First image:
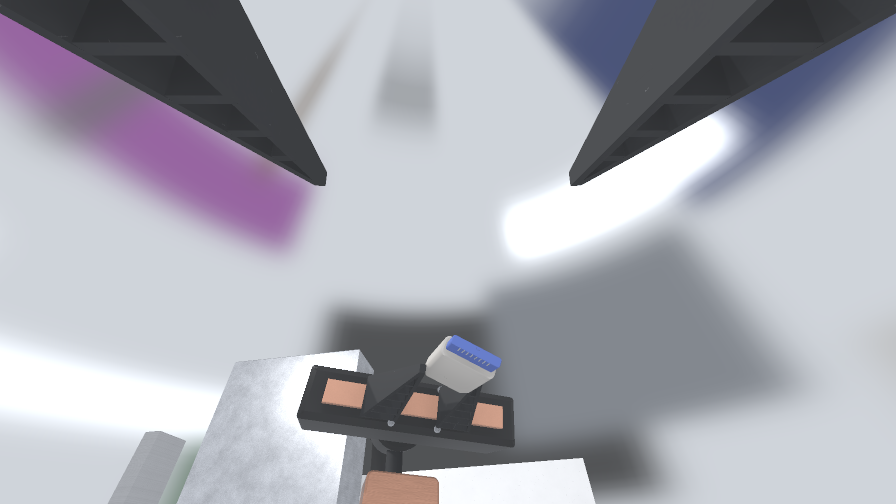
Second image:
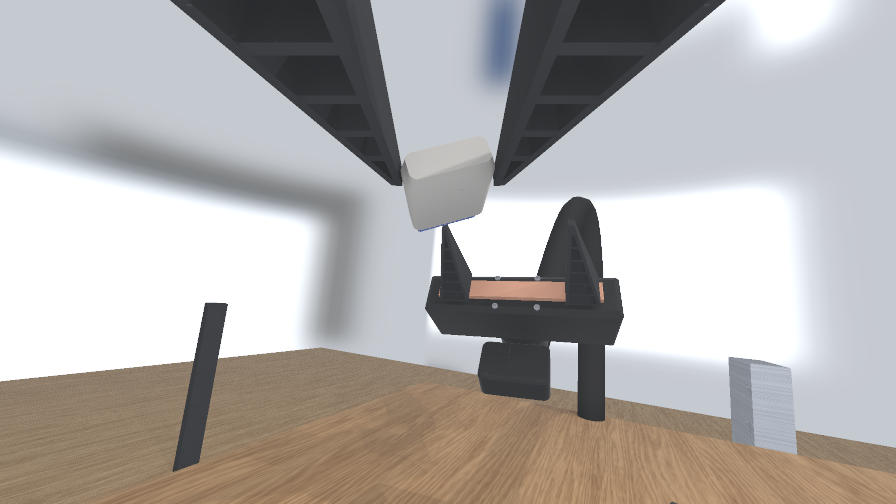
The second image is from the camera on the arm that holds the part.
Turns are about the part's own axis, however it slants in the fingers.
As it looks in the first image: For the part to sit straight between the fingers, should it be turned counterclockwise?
yes
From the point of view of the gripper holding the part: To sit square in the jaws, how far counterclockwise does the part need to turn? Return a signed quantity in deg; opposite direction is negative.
-17
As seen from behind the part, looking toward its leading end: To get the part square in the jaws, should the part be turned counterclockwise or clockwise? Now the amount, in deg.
clockwise, 17°
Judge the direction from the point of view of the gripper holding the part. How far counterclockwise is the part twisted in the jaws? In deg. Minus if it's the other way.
17
